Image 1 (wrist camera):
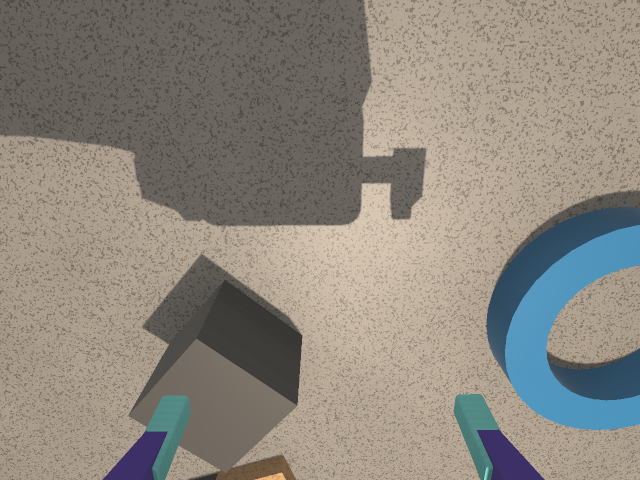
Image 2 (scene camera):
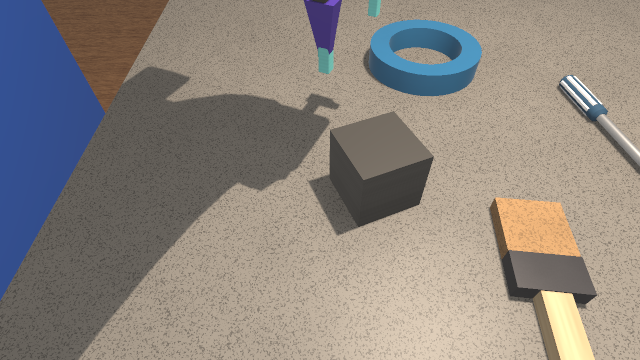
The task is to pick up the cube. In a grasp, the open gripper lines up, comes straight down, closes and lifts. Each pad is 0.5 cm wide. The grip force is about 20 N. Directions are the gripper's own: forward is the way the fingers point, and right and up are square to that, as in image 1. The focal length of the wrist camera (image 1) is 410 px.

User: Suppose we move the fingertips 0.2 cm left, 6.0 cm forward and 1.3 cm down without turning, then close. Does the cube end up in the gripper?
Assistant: No.

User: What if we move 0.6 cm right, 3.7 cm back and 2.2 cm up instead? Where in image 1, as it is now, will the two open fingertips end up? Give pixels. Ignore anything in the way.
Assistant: (149, 457) and (556, 456)

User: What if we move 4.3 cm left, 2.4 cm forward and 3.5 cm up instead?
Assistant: (65, 264) and (309, 263)

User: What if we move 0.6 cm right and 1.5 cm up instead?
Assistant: (205, 363) and (481, 362)
